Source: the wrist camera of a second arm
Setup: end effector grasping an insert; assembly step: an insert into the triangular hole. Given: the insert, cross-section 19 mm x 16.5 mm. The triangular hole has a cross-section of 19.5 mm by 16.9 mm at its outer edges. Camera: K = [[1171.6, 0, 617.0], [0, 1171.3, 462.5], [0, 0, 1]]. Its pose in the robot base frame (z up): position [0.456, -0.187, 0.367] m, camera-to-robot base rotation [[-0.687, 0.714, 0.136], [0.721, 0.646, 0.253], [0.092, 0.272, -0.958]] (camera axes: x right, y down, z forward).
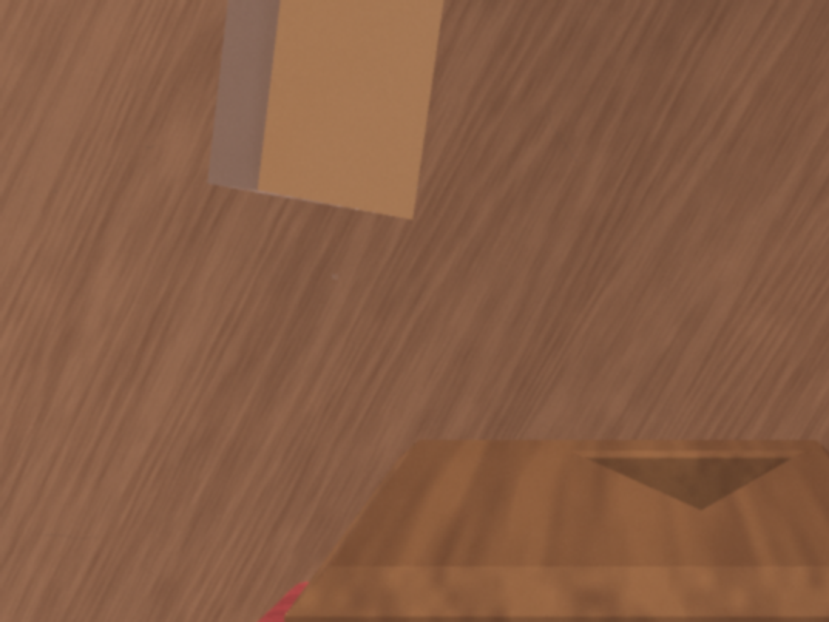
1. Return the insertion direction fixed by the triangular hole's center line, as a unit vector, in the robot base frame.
[0.72, 0.69, 0.02]
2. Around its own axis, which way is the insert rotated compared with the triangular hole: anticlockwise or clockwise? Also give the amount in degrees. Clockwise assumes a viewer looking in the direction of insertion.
0°
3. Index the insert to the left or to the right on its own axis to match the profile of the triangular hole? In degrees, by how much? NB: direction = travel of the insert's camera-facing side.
0°
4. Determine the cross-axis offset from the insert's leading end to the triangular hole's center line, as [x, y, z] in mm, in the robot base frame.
[-23.3, 24.2, 12.4]
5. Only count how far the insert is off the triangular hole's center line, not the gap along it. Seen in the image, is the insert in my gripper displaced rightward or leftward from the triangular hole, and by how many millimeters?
Leftward, 33.4 mm
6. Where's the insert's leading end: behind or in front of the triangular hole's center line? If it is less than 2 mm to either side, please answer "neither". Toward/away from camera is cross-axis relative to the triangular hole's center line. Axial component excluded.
behind
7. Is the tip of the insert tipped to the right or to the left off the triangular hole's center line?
left
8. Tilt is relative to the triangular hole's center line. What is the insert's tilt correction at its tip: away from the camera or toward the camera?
The tip needs 4° away from the camera.
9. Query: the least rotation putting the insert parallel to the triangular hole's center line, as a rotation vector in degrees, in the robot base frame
[-3, 3, 10]
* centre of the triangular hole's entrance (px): (691,467)
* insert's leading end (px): (294,198)
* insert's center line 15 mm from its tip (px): (316,21)
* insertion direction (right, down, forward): [0.00, 0.97, 0.25]
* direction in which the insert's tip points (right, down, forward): [-0.17, 0.97, 0.16]
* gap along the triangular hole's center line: 22.0 mm
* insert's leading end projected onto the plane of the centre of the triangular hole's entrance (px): (311,442)
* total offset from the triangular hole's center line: 35.8 mm
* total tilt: 11°
